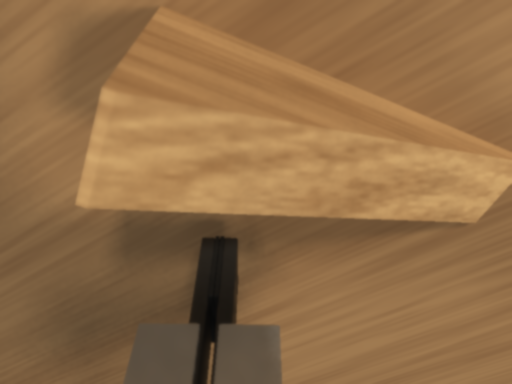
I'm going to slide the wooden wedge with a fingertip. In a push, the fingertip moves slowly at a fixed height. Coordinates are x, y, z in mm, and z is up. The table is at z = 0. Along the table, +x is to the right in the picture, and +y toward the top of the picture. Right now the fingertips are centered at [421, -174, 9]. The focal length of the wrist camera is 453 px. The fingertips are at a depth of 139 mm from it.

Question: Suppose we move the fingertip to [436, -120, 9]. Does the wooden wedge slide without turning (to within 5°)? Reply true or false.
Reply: false

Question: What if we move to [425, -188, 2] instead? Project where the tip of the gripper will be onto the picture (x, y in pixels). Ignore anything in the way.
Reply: [234, 275]

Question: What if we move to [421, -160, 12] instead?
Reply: [218, 230]
